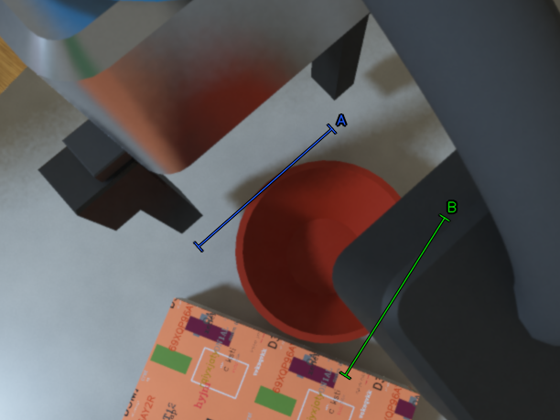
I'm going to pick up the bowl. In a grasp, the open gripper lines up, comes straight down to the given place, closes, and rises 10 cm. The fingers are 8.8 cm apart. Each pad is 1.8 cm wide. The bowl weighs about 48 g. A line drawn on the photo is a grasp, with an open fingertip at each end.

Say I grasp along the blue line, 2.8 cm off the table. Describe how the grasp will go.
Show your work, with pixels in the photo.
Open fingertips: [198, 246] and [331, 128]
Way in: clear.
The fingers overlap it by 0.6 cm from their tips.
They meet a corner or a slope.
That's too steep for friction to hold.
Answer: It slips out as the fingers close.
